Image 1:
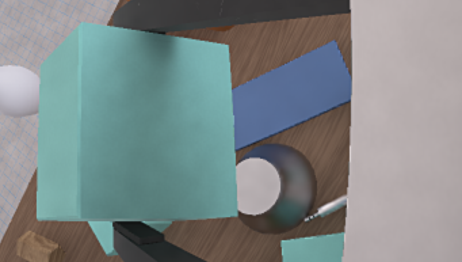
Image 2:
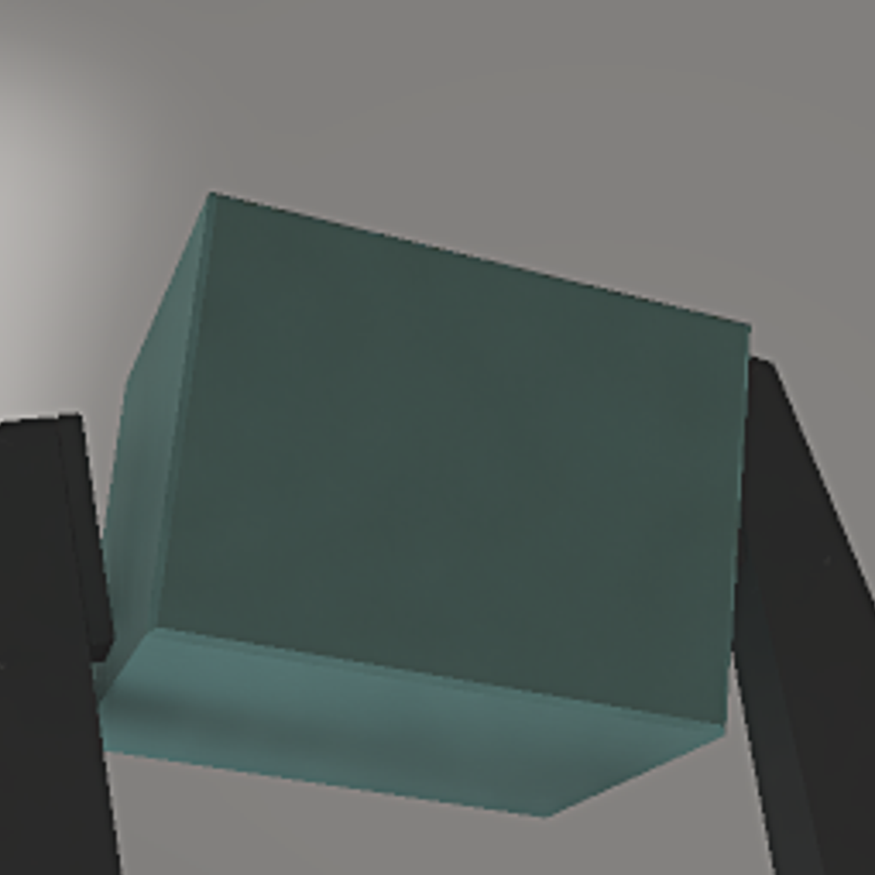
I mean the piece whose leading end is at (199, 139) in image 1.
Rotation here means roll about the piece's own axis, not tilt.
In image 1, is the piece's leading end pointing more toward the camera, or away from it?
away
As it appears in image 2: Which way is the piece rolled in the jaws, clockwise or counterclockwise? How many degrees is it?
16.0 deg clockwise
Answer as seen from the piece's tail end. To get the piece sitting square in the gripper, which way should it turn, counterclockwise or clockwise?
clockwise
